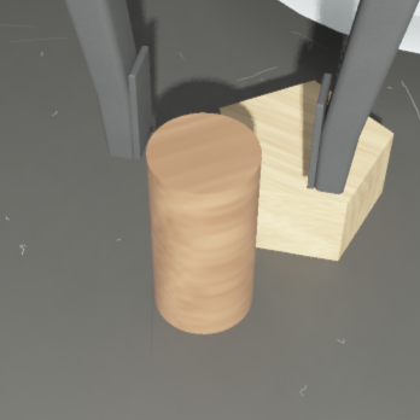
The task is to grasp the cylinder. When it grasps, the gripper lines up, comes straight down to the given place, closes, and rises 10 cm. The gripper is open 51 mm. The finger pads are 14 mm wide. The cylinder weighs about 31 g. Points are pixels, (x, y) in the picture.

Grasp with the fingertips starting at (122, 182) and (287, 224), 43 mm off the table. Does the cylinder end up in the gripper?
Yes
